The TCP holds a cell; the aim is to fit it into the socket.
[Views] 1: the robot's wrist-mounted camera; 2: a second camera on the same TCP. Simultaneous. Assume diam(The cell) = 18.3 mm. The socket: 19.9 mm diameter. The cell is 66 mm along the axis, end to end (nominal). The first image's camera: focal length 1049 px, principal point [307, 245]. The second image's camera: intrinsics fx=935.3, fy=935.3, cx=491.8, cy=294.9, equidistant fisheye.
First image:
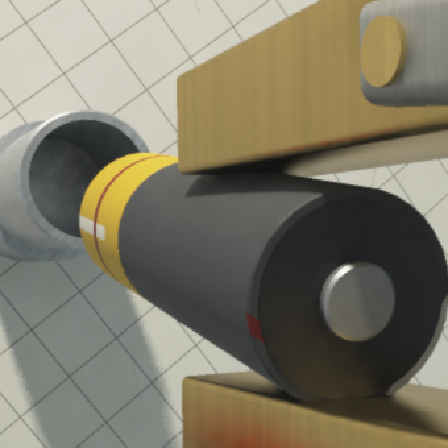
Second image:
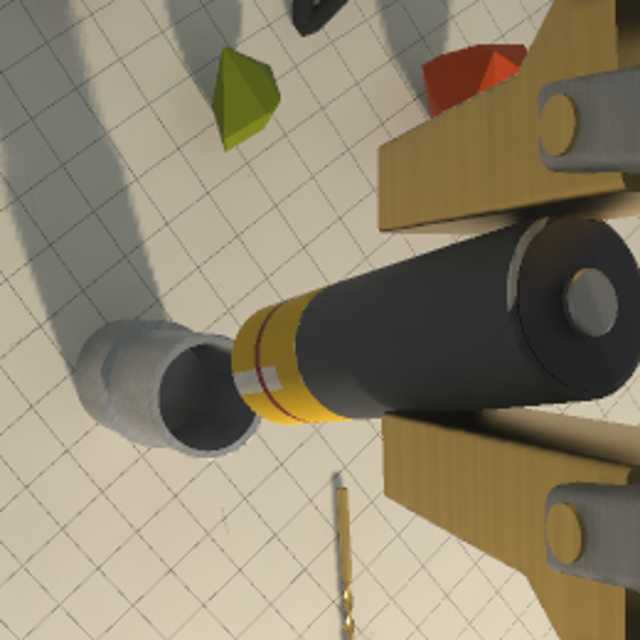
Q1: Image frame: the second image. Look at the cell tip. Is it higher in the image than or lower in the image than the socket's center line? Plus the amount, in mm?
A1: higher, 7.9 mm
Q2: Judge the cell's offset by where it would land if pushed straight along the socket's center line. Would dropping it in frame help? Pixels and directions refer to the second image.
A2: Yes
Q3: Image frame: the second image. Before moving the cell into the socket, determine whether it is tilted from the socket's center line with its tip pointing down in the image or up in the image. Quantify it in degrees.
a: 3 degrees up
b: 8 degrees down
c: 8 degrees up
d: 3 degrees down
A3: b
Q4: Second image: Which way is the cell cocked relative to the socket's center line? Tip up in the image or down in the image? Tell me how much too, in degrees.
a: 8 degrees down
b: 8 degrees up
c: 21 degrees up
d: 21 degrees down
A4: a
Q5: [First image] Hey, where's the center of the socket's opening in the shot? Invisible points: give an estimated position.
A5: [89, 179]
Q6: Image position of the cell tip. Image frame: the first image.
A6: [145, 219]
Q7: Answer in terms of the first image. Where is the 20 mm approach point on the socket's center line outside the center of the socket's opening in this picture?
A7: [120, 169]
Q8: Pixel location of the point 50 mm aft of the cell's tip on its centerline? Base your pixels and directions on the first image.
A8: [284, 272]
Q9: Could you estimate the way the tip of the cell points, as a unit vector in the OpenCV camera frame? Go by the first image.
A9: [-0.40, -0.12, 0.91]
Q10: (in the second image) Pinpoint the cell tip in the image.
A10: [286, 363]
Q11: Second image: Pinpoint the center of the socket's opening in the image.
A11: [209, 397]
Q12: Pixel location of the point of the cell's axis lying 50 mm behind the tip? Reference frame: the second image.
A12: [488, 323]
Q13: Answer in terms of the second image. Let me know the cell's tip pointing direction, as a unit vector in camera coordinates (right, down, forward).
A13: [-0.61, 0.15, 0.78]
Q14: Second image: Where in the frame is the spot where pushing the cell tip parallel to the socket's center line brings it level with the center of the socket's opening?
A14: [209, 353]
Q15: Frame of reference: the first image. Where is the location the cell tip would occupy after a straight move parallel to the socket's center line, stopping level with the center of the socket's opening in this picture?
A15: [88, 227]
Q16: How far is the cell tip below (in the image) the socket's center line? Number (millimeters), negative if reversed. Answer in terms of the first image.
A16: 8.0
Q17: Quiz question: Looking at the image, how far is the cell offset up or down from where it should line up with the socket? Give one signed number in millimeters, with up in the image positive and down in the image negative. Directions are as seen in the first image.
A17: -8.0 mm
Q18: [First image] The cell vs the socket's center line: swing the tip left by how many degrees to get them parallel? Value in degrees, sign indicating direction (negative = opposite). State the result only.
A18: 1
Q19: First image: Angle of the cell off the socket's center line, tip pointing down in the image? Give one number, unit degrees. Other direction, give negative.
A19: -8
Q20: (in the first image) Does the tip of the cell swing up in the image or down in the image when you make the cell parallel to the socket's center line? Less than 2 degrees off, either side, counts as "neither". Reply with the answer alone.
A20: down
